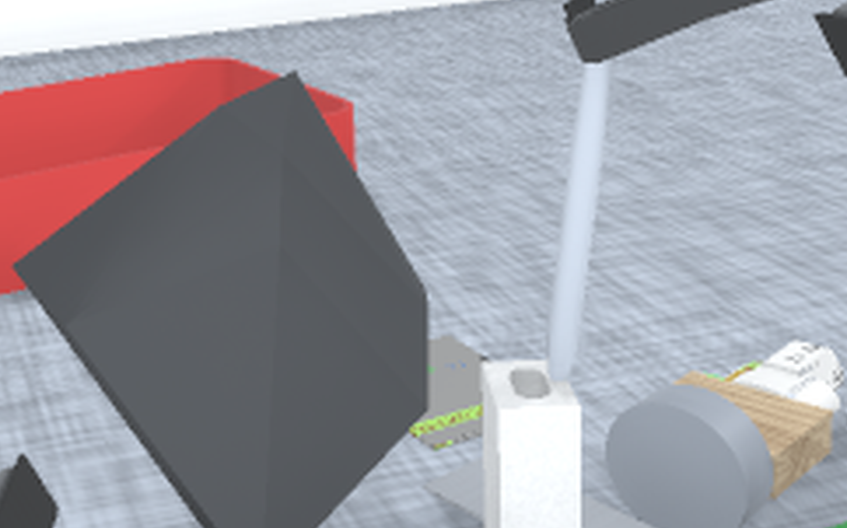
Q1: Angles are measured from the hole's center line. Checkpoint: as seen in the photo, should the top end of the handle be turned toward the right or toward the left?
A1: left
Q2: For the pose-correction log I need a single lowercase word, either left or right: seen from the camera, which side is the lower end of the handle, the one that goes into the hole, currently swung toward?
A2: left
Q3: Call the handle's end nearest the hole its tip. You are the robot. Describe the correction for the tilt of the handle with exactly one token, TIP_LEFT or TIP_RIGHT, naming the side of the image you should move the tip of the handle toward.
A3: TIP_RIGHT
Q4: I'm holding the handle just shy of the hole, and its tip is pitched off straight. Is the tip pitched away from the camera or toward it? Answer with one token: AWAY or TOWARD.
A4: TOWARD
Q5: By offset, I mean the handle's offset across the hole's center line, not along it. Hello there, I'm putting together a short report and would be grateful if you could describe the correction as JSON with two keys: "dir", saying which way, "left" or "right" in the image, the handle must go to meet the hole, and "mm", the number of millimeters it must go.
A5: {"dir": "left", "mm": 4.2}
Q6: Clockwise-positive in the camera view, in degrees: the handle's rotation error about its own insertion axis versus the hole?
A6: 10°
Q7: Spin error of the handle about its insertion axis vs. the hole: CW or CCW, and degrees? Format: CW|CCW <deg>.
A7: CW 10
